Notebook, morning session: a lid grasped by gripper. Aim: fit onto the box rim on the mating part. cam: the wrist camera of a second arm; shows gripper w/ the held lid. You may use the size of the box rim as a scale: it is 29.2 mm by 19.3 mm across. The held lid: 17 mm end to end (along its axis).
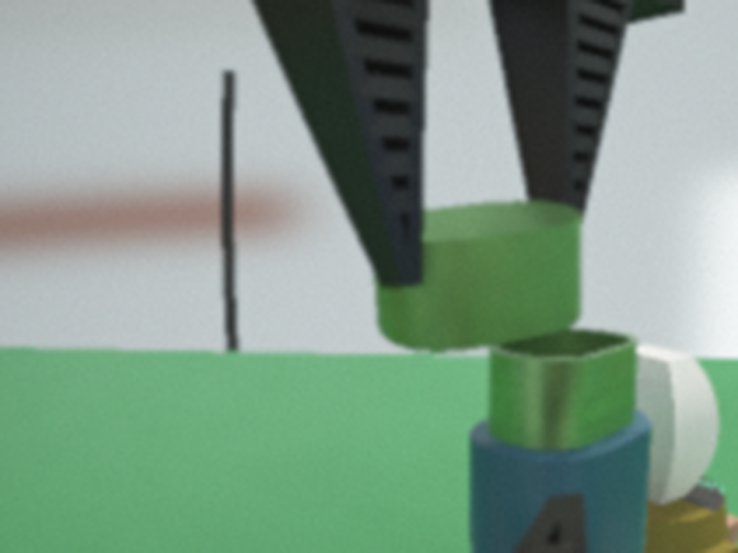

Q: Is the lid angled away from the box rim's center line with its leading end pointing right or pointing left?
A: right

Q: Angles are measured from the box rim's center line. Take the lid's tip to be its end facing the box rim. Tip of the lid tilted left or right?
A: Right

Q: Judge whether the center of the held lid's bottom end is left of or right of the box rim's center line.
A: left

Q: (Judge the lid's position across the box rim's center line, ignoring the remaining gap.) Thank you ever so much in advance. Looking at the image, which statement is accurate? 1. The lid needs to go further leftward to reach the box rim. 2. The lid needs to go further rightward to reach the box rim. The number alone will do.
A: 2

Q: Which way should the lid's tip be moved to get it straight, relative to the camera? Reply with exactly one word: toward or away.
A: toward

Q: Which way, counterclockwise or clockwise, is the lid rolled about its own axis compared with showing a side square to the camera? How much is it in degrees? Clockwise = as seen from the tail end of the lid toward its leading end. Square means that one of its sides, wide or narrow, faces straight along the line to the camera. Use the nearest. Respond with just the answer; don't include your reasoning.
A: 23 degrees counterclockwise

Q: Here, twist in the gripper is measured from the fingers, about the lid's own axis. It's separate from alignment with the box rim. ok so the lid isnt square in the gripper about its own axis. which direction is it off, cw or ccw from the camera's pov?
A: cw

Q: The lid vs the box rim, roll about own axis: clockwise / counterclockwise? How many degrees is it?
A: 26 degrees clockwise

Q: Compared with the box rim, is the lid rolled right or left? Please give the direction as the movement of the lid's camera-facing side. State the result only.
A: left
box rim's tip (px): (566, 342)
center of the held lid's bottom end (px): (480, 319)
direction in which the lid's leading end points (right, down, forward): [0.01, 0.93, 0.36]
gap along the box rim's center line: 0.0035 m
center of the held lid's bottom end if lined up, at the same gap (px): (566, 321)
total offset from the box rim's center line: 0.0144 m
